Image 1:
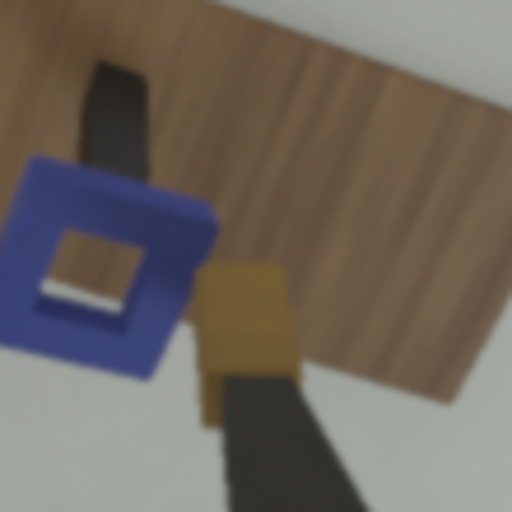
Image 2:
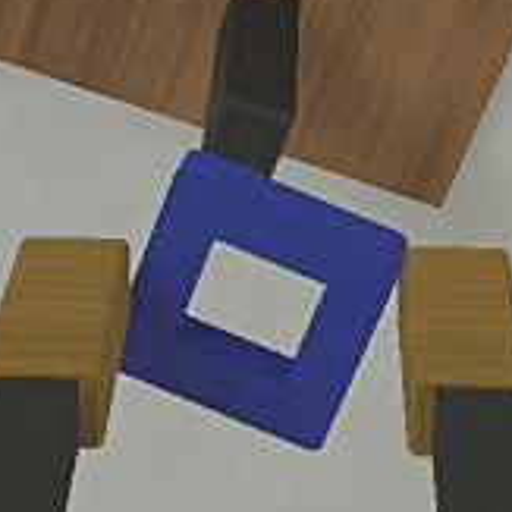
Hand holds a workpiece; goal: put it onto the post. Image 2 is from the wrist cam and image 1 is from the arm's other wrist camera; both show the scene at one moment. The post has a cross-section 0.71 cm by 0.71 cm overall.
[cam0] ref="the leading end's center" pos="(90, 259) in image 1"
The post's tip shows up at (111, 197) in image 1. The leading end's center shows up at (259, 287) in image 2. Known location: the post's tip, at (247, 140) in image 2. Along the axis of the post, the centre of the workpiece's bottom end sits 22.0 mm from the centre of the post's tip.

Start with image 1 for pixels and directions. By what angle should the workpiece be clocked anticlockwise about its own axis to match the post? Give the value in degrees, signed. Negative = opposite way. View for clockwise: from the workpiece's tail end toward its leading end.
0
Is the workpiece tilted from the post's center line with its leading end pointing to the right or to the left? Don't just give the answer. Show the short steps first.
Leading end at (90, 259)
10 mm back along its center line: (102, 312)
If it were straight, that would be at (87, 308)
The difference has a component of 15.0 px to the right
At about 10.51 px/mm, that's 15.0 / 10.51 = 1.4 mm
Its tail end leans asin(1.4 / 10) = 8° that way, so its leading end points to the left
Final answer: left
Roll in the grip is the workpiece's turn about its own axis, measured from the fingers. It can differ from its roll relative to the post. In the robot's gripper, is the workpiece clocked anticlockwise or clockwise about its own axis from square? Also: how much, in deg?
clockwise, 19 degrees
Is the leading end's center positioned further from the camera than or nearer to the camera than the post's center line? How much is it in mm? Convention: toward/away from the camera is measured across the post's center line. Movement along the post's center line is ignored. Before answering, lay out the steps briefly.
Image 1: leading end at (90, 259), post at (111, 197)
Image 2: leading end at (259, 287), post at (247, 140)
Let g be the gap along the axis, d the offset away from image 1's camera, and s the offset to the right in image 1
s ≈ -2.0 mm
In image 1 it looks 6.4 mm out along the axis: 0.43 g + 0.9 d + 0.01 s = 6.4
In image 2 it looks 12.1 mm out along the axis: 0.42 g - 0.91 d + 0.05 s = 12.1
Solving: g = 21.9 mm, d = -3.3 mm
Final answer: nearer, 3.3 mm
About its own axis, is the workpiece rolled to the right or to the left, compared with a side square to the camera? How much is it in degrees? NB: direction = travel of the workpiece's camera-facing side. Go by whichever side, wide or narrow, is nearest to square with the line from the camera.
right, 32 degrees
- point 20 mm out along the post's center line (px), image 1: (108, 280)
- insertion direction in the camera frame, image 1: [0.00, -0.37, 0.93]
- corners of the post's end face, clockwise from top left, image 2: (228, 104), (286, 124), (265, 176), (207, 157)
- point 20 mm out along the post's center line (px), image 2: (238, 240)
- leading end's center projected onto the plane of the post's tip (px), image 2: (266, 173)
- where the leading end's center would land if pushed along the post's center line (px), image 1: (94, 170)
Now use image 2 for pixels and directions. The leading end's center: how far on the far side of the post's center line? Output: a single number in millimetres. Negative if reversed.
3.3
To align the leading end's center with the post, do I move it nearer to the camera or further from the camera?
nearer
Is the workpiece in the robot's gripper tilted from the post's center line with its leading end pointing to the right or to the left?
right
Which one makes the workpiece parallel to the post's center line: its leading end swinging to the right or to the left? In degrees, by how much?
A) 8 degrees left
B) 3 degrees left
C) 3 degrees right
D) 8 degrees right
A
